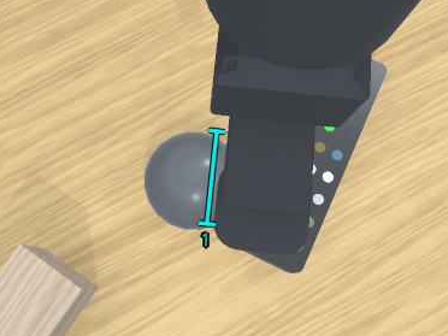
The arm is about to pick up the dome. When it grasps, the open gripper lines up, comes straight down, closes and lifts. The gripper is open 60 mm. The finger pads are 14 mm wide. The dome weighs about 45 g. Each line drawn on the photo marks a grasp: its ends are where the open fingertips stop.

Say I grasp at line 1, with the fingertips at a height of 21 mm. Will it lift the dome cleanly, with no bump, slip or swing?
No.
